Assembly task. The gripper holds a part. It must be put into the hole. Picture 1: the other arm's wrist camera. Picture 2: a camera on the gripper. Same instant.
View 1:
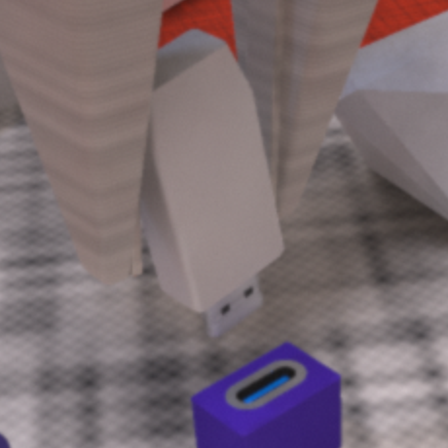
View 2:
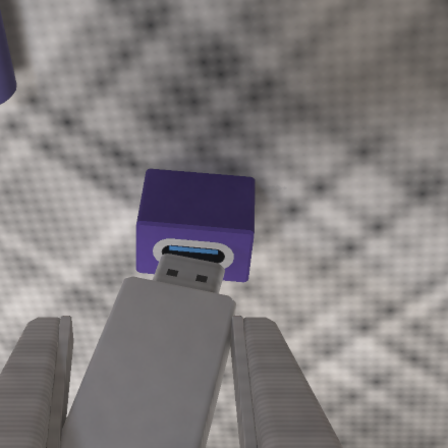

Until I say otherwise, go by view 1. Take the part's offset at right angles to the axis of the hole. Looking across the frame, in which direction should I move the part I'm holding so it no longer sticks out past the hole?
To the right.
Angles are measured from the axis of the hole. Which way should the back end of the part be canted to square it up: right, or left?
It should be canted right.
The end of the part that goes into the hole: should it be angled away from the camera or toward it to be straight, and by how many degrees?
Toward the camera, 6°
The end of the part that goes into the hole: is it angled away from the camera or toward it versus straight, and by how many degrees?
Away from the camera, 6°
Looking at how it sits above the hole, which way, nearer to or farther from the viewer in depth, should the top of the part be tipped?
Away from the viewer
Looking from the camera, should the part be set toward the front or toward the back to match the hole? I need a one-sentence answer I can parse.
It should be set toward the front.
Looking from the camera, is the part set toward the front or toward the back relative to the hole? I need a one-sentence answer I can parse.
It is set toward the back.
